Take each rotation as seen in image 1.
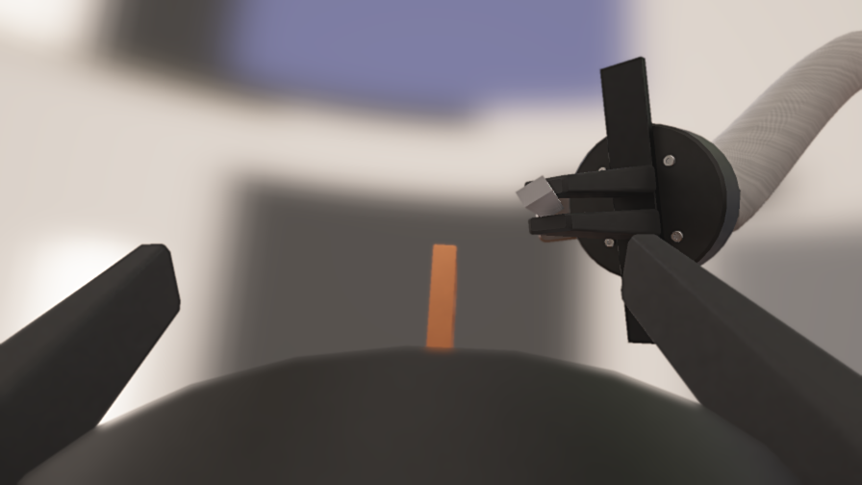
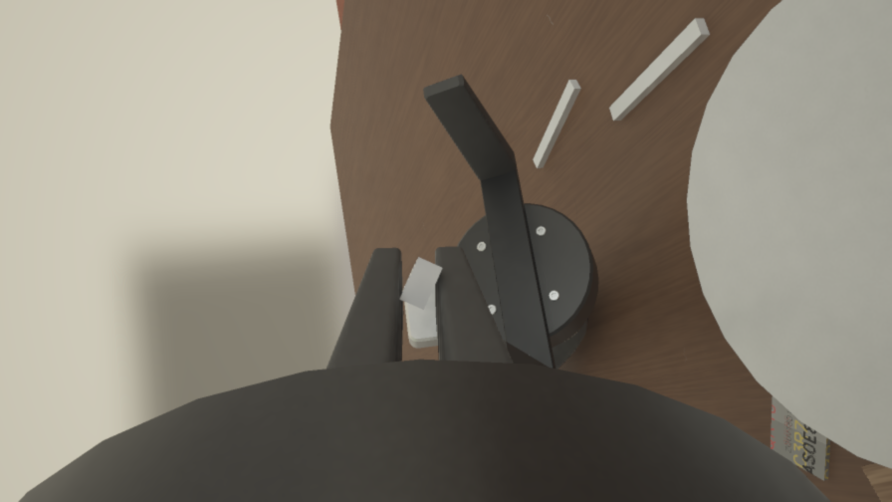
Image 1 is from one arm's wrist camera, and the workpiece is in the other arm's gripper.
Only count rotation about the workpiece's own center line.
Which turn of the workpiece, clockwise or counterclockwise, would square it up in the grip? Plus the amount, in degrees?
Clockwise, 25.3°
